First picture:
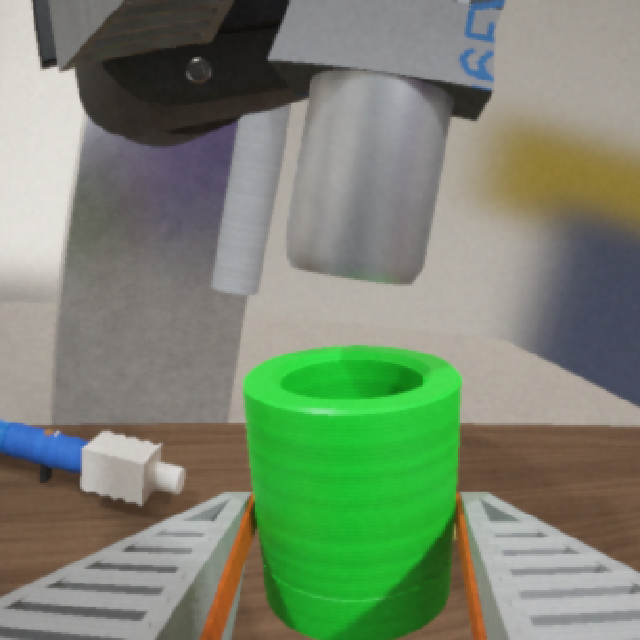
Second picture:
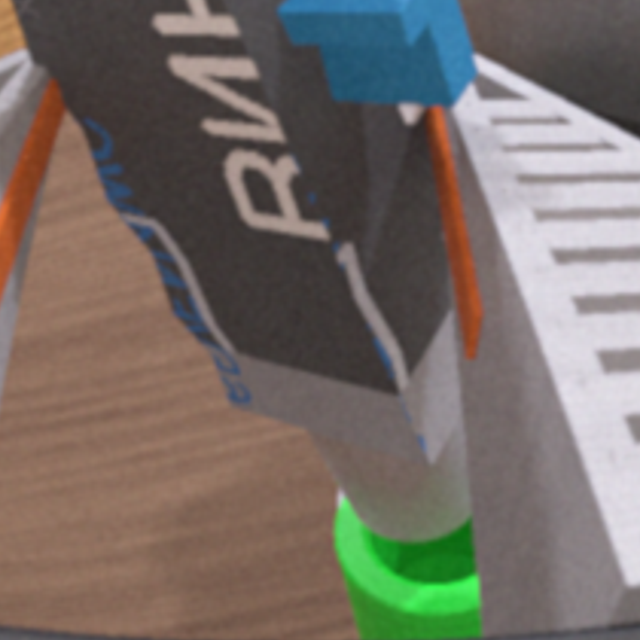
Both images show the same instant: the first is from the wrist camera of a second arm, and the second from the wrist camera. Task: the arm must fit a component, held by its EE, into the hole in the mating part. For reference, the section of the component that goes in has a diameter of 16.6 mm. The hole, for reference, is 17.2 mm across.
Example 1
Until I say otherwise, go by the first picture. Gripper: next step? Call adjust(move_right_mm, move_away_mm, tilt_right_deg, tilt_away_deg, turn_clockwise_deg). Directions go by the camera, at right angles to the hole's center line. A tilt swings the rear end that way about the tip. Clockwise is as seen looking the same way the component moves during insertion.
adjust(-0.1, -2.5, -9, -5, 0)
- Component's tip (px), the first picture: [351, 274]
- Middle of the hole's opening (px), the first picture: [352, 372]
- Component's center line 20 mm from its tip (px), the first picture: [379, 109]
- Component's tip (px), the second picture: [424, 488]
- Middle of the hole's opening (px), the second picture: [438, 523]
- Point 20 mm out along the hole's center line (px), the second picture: [427, 427]
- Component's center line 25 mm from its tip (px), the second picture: [359, 352]
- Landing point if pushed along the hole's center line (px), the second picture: [430, 538]
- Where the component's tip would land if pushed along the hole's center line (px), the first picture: [352, 366]
